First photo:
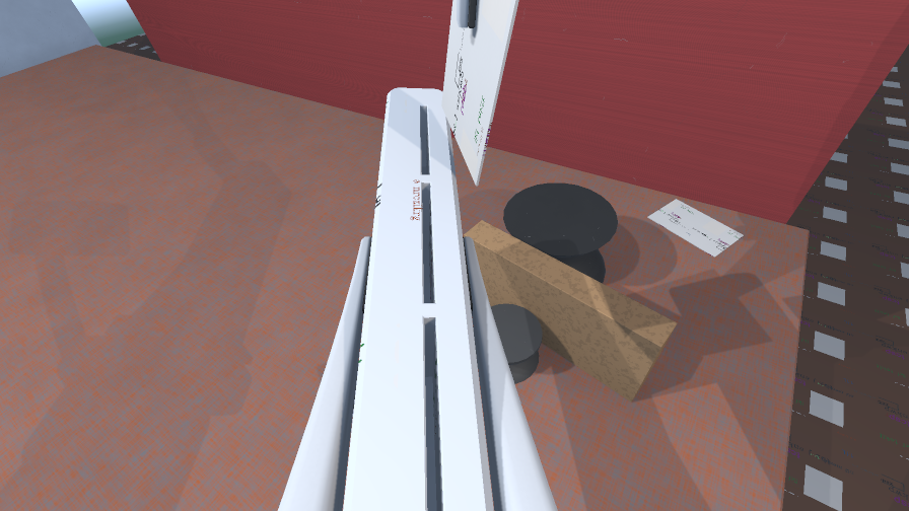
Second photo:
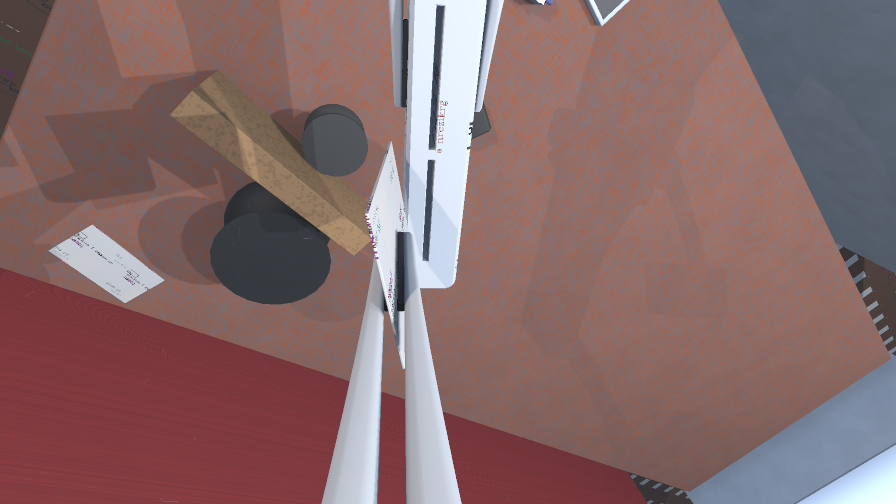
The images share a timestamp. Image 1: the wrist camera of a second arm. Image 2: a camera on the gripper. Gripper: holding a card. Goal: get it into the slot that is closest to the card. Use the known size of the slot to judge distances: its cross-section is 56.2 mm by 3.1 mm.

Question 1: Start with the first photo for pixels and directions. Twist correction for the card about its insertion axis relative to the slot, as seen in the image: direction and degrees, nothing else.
clockwise 12°
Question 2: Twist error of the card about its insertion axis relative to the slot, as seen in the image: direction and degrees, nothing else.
counterclockwise 12°
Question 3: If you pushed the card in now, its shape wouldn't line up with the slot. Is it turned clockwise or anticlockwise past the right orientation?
It's turned anticlockwise past it.
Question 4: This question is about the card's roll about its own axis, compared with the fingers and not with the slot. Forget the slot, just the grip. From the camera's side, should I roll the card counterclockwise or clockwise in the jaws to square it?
clockwise
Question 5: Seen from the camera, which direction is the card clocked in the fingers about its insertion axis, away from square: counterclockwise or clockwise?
counterclockwise
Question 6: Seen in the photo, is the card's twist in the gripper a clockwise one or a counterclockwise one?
It's a counterclockwise twist.
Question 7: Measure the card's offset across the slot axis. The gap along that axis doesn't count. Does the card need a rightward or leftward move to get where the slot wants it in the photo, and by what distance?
Leftward, 14.0 mm
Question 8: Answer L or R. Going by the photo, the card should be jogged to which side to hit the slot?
L
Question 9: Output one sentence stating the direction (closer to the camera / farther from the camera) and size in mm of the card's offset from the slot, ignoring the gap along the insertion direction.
The card is 9.1 mm closer to the camera.
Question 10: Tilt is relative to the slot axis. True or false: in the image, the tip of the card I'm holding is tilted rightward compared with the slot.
False
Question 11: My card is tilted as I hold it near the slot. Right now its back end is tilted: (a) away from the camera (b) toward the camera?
b
